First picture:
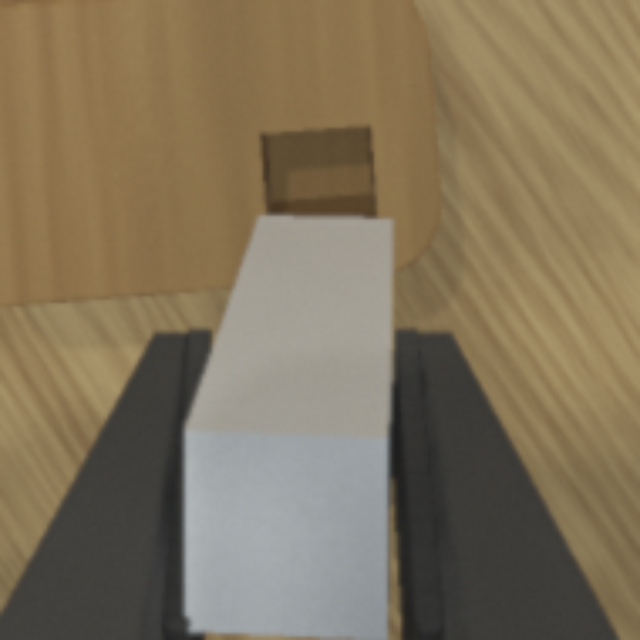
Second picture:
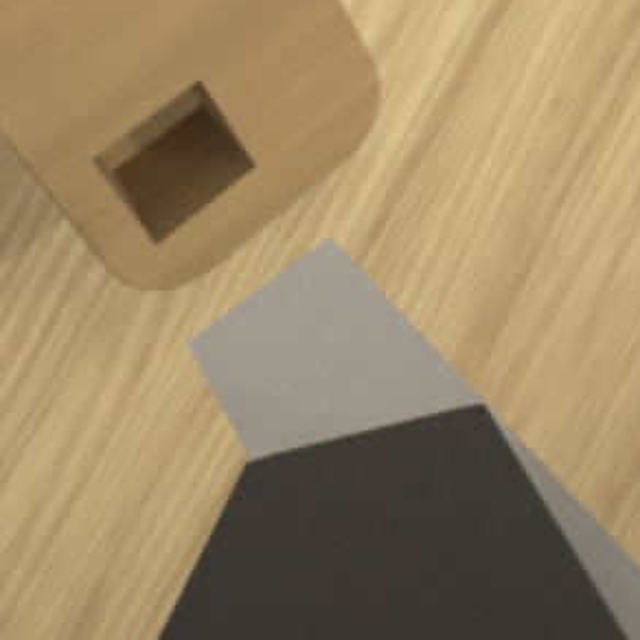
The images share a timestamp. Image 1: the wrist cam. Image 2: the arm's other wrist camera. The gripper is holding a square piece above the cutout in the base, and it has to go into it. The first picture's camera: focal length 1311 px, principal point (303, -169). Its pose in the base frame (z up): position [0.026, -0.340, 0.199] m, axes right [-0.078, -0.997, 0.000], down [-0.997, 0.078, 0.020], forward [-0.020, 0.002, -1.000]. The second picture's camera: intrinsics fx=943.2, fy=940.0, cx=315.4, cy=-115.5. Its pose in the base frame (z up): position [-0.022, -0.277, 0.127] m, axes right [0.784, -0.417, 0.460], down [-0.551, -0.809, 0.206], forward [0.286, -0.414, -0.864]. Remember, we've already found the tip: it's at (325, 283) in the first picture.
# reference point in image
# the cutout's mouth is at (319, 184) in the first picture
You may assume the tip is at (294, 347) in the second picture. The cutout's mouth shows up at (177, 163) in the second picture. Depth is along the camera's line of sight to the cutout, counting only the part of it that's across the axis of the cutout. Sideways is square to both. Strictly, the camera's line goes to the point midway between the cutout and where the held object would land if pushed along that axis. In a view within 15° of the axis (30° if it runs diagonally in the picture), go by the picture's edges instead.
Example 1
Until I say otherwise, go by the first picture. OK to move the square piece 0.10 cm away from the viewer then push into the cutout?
Not yet. That move goes the wrong way. Tilt the square piece's tail end 4° to the right, pivoting on its tip. Twist it 4° anticlockwise, as seen from its tail end. Shift the square piece 0.10 cm toward the viewer. Then slide it straight in.
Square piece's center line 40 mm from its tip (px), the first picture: (292, 490)
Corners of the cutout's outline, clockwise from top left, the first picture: (259, 133), (371, 125), (379, 235), (268, 244)
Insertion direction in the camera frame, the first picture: [0.00, -0.02, 1.00]
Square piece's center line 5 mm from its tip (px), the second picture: (321, 385)
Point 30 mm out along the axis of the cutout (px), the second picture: (299, 331)
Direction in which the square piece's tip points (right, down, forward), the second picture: [-0.43, -0.14, 0.89]
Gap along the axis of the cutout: 3.08 cm
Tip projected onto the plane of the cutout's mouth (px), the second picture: (170, 170)
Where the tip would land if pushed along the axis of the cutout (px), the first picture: (321, 193)
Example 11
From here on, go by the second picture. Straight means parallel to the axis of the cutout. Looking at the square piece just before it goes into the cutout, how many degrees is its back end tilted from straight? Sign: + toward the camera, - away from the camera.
+4°
